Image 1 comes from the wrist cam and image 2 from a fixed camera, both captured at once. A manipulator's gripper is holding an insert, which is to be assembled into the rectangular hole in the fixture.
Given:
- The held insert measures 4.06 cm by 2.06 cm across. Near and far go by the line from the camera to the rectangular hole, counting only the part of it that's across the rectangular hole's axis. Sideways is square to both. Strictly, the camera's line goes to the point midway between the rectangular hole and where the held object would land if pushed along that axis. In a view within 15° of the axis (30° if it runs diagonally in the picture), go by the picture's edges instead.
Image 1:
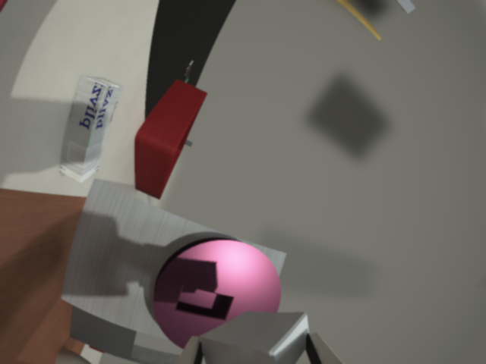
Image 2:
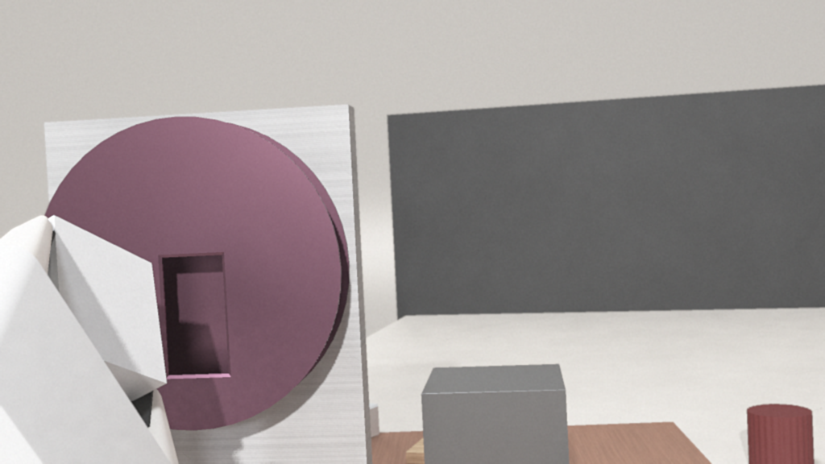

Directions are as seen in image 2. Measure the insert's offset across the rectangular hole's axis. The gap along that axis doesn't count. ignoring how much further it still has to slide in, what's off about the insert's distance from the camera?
it's too far
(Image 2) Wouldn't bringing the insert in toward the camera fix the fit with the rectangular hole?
Yes
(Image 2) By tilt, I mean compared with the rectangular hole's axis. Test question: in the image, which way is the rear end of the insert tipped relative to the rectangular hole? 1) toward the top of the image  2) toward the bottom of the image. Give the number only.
1
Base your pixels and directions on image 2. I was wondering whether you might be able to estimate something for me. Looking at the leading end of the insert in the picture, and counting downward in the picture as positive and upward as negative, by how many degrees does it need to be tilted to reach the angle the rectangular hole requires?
-32°
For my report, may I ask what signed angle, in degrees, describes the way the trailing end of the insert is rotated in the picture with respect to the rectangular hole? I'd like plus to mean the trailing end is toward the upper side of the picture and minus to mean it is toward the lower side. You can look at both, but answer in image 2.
+32°
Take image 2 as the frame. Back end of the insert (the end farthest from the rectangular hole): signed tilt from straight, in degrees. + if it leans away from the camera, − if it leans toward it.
15°
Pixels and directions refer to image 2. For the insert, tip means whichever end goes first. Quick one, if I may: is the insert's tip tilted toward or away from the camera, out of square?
Toward
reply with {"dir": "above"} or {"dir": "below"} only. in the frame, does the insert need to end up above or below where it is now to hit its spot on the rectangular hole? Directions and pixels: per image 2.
{"dir": "below"}
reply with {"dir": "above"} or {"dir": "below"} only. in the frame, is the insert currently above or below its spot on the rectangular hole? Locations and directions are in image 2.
{"dir": "above"}
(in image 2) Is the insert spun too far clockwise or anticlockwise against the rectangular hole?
anticlockwise
